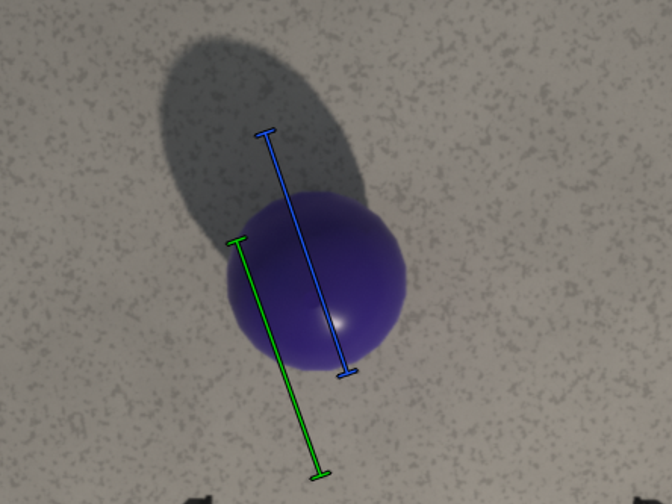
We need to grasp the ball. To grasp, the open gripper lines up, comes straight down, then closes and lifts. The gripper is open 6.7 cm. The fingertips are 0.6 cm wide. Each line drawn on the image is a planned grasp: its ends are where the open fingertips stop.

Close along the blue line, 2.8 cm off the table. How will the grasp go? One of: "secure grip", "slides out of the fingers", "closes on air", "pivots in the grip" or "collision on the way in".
secure grip
